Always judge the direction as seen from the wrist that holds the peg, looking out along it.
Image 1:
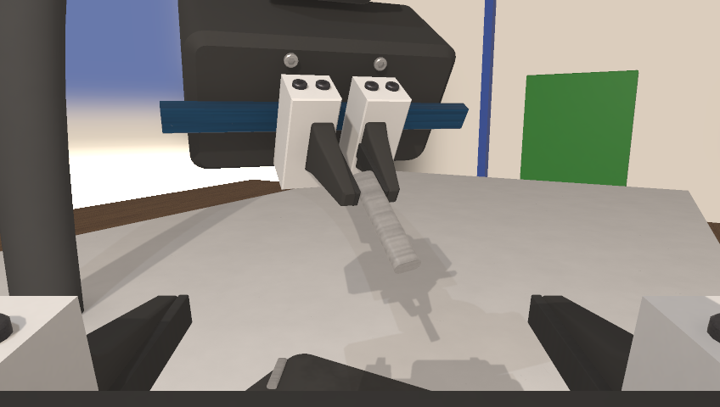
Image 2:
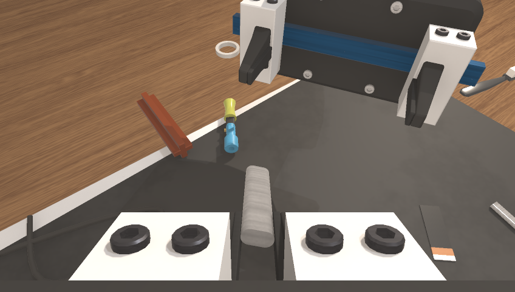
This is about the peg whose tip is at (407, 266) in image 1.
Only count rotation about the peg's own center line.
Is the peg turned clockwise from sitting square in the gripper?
Yes

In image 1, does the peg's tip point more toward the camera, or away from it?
Toward
